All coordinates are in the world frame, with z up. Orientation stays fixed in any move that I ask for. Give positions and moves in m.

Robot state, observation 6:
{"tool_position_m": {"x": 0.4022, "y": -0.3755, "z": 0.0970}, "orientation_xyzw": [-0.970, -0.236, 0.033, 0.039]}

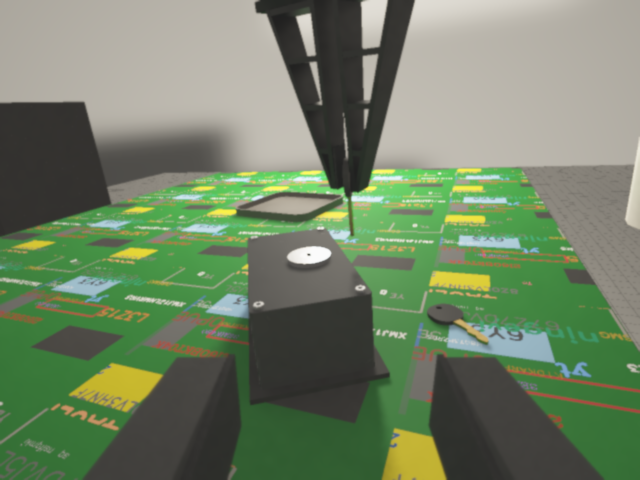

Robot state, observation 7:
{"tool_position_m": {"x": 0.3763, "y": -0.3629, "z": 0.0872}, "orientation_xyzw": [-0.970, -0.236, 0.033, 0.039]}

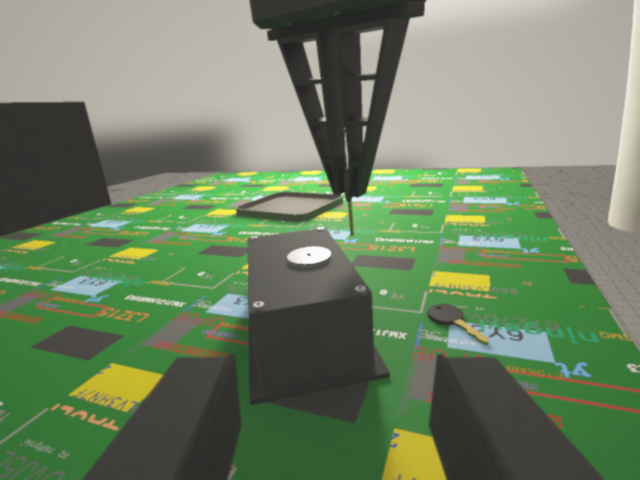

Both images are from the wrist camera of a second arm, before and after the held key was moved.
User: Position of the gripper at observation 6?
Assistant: {"x": 0.4022, "y": -0.3755, "z": 0.0970}

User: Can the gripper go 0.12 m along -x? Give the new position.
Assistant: {"x": 0.2563, "y": -0.3629, "z": 0.0872}
